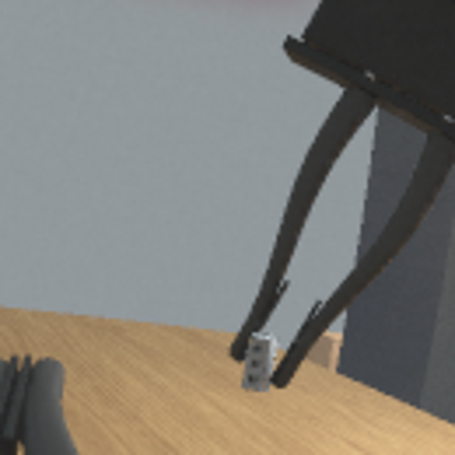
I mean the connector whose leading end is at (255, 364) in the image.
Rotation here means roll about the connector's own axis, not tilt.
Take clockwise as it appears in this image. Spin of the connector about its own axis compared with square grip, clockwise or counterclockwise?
counterclockwise

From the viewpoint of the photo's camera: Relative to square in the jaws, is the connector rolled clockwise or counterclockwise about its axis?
counterclockwise

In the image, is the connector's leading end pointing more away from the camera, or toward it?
toward
